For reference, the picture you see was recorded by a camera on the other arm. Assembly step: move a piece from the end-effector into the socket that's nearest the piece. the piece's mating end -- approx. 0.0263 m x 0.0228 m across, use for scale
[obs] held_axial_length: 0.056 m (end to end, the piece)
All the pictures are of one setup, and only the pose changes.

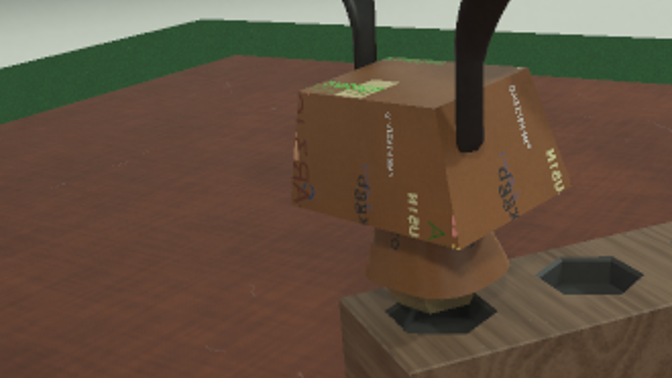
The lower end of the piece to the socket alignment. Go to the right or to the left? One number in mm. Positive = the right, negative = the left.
+0.2
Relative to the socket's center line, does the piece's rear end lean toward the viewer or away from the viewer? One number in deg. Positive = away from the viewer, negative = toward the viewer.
-2
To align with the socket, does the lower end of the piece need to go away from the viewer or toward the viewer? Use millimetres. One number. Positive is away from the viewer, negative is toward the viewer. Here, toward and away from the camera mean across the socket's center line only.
-3.2
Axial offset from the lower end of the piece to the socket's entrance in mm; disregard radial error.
3.2 mm

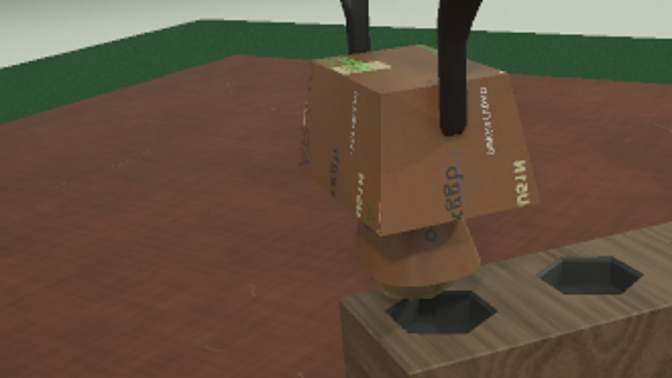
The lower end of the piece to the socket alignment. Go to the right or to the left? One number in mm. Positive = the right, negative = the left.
+6.6
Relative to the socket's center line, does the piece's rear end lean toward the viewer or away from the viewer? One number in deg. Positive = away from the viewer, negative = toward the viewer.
0
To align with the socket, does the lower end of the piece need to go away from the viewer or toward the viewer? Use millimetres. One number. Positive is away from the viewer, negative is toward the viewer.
-6.1
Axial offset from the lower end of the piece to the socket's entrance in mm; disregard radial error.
5.2 mm

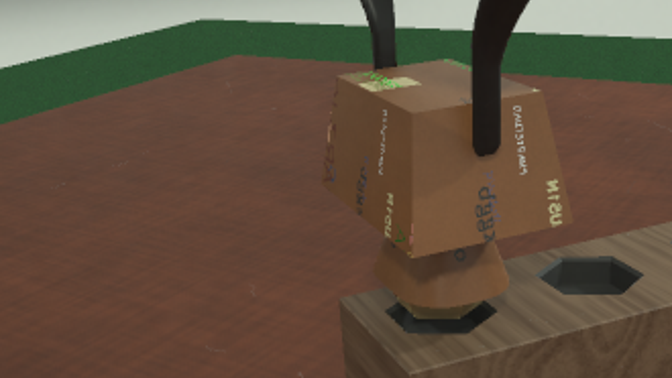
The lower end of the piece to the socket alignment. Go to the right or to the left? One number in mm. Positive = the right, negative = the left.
0.0
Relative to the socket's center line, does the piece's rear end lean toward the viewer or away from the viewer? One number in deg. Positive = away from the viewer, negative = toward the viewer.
0
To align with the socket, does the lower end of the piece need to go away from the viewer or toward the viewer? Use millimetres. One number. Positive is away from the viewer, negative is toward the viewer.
0.0
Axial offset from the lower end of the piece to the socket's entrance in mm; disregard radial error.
2.3 mm

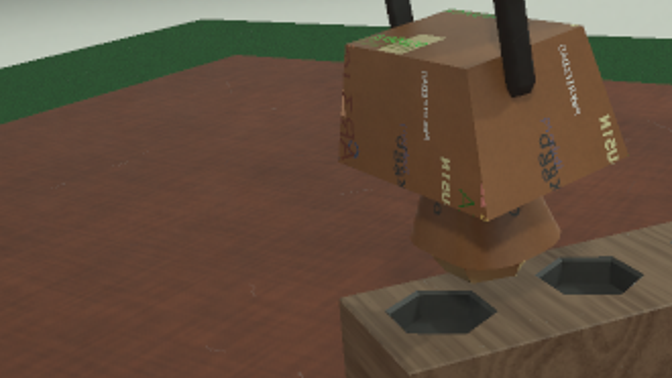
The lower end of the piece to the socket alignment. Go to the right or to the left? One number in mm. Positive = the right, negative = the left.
-11.8
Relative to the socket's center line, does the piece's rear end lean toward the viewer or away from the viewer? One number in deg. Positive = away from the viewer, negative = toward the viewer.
-4
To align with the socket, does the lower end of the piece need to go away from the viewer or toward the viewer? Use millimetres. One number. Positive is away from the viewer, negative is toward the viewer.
+2.6
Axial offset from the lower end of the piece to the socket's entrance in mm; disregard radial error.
14.1 mm

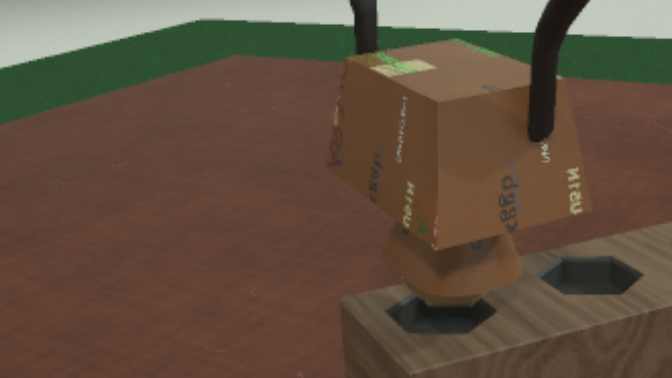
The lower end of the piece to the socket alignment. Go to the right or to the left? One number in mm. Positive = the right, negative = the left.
-2.6
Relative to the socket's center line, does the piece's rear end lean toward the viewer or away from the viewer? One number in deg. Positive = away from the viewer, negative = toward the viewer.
-3
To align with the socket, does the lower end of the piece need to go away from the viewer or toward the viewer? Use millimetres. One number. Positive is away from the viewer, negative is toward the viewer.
+0.6
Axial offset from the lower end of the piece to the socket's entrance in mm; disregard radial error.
6.5 mm

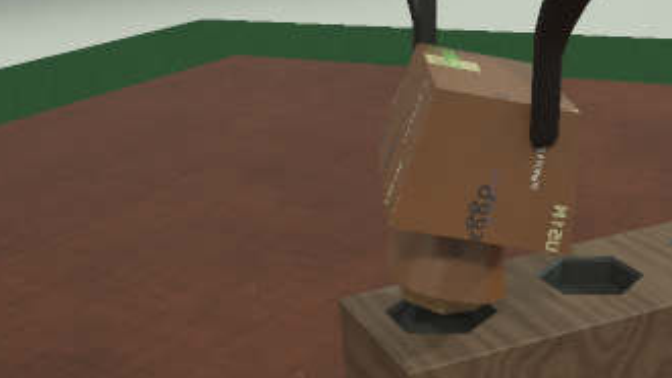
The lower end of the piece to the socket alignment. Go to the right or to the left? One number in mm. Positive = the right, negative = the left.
+0.6
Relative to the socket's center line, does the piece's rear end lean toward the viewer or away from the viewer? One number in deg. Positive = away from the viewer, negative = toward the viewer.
0
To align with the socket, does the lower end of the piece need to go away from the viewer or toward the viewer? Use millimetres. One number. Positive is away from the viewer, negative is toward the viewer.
+2.7
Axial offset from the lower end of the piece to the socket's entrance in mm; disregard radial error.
5.7 mm

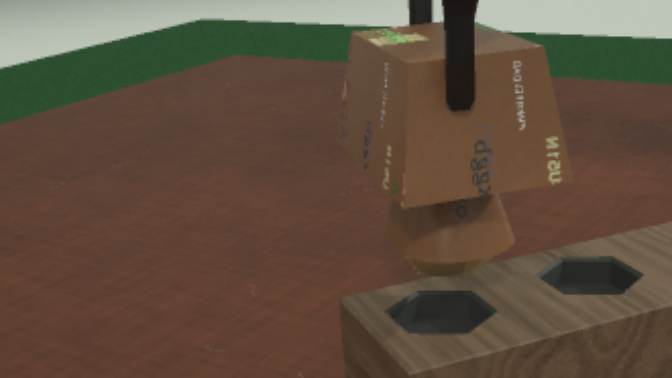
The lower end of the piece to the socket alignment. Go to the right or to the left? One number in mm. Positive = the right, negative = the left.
-2.1
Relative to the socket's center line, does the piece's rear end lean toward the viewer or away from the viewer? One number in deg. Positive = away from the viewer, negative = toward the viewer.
0
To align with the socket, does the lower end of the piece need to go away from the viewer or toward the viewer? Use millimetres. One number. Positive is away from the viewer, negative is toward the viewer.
-5.8
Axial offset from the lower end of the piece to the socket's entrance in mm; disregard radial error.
11.0 mm

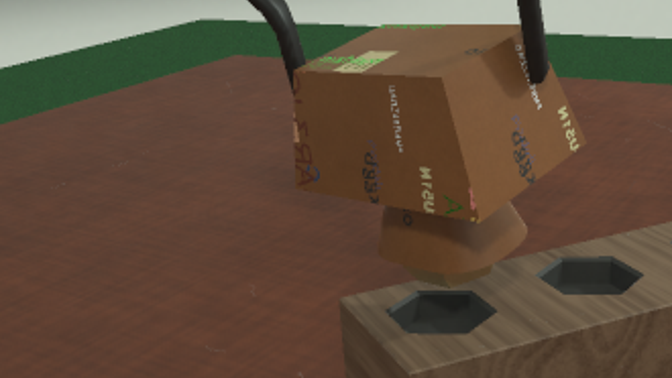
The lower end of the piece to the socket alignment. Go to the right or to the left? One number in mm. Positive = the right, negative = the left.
-4.3
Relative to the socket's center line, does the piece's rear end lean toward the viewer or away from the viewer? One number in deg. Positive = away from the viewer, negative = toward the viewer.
-5
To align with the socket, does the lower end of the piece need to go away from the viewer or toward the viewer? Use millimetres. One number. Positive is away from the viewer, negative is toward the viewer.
+0.2
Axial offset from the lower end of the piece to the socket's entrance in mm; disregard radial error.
12.3 mm
